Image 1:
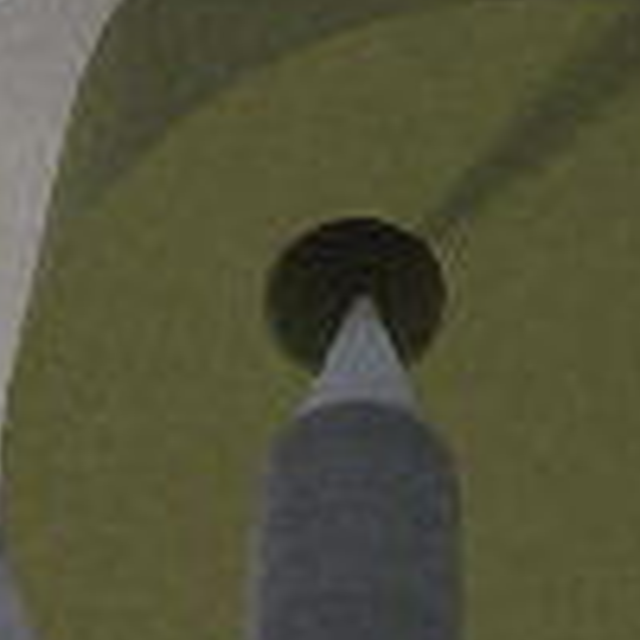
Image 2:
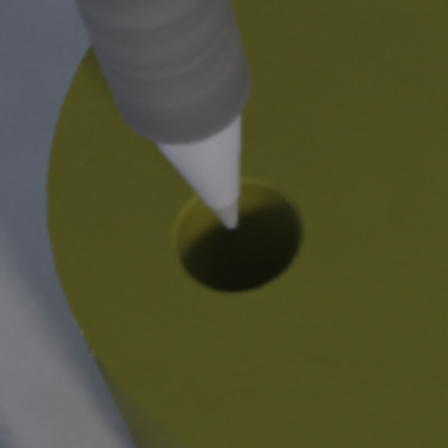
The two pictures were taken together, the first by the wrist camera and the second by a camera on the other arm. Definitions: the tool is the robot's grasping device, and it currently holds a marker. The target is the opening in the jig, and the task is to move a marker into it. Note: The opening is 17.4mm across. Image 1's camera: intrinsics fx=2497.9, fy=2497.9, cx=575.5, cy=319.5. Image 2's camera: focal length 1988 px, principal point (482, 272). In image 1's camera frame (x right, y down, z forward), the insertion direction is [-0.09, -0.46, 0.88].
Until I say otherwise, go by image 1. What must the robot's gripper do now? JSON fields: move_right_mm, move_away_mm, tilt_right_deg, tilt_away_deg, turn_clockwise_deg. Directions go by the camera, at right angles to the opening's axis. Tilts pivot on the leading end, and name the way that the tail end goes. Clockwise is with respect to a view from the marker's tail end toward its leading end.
{"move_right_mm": -0.5, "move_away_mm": 0.8, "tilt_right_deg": 2, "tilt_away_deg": 0, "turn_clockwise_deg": 0}
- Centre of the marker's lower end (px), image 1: (364, 303)
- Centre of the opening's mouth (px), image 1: (359, 301)
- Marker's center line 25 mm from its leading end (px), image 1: (360, 432)
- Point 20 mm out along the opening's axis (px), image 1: (362, 401)
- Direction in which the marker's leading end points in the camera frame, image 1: [-0.06, -0.46, 0.89]
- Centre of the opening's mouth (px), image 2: (237, 234)
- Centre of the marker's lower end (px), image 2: (231, 223)
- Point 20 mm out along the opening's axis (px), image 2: (213, 156)
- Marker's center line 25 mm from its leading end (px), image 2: (197, 126)
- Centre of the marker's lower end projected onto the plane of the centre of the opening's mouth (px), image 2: (233, 230)
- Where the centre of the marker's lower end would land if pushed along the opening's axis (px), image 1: (364, 294)
